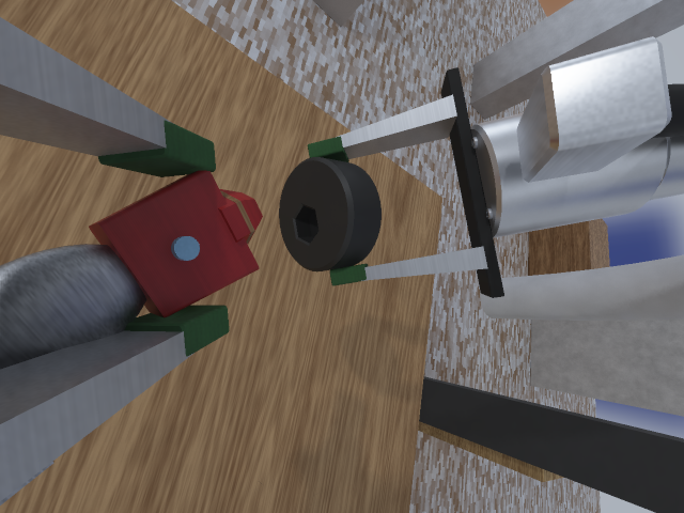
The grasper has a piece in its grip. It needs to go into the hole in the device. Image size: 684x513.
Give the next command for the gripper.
Swing the piece's back end 25 degrees up in the image and 5 degrees farther from the camera, pivoting on its tip. Turn it 10 degrees counterclockwise, as seen from its back end. Shift the piece 6.1 mm down in the image and 33.2 mm farther from the camera. Then guide it straight in.
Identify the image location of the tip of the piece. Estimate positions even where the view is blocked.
[250, 209]
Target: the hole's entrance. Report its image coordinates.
[305, 224]
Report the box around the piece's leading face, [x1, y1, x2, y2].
[238, 193, 262, 224]
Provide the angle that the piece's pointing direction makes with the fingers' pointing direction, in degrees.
38
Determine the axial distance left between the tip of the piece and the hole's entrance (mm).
49.8
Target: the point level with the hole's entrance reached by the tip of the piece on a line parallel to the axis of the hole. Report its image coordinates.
[351, 211]
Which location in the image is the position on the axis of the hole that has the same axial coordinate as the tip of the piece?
[209, 226]
